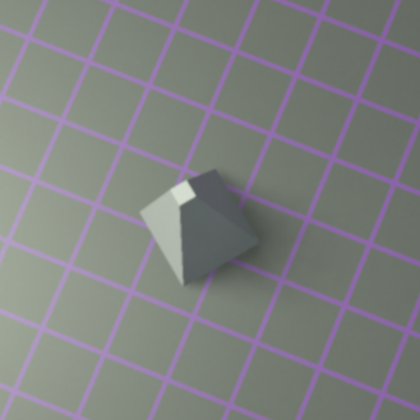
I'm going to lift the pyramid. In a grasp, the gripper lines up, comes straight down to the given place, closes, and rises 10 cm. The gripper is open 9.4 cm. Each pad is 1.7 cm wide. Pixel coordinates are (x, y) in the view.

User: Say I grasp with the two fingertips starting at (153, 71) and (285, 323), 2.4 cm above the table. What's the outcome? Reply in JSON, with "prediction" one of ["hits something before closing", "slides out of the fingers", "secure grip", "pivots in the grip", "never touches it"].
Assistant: {"prediction": "secure grip"}
